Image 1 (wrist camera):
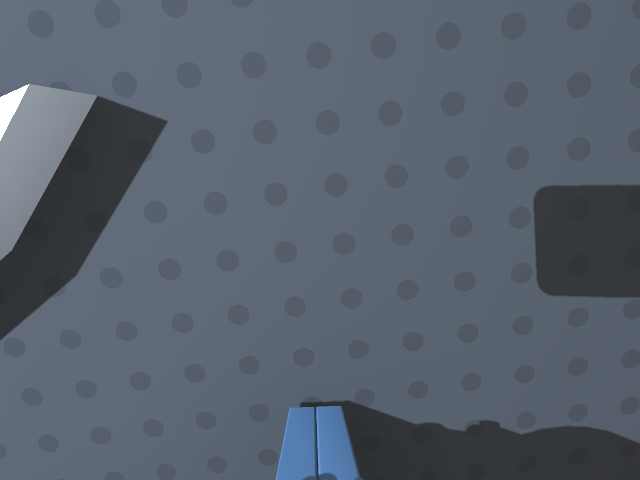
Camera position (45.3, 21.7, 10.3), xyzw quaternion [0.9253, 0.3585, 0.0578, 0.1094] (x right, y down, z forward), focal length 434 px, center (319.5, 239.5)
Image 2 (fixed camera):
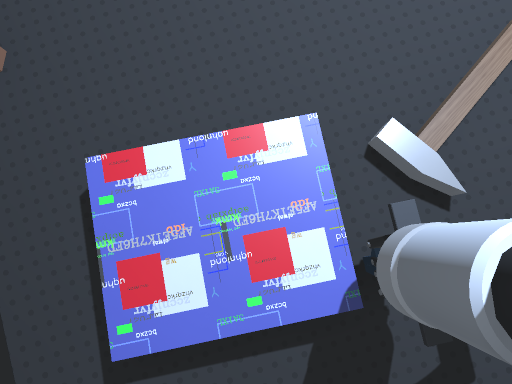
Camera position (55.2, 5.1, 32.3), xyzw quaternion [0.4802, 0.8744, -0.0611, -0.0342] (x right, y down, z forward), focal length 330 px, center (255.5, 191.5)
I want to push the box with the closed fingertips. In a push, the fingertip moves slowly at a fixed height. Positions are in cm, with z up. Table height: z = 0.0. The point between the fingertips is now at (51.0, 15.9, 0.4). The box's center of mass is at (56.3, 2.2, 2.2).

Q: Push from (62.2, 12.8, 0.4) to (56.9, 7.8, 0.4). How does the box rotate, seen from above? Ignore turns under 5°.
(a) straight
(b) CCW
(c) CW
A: b
